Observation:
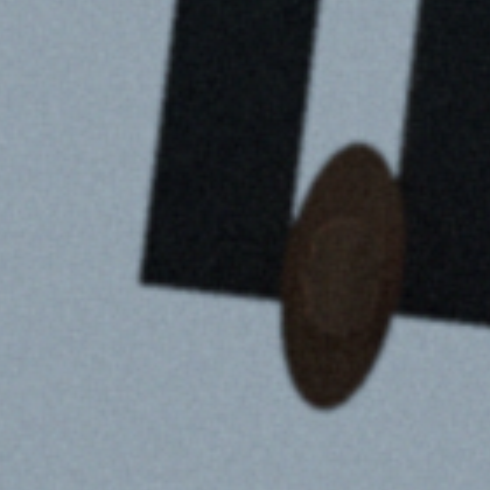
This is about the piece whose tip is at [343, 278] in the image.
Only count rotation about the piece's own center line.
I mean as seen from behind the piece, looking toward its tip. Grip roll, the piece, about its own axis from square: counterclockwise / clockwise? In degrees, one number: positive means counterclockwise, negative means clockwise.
2
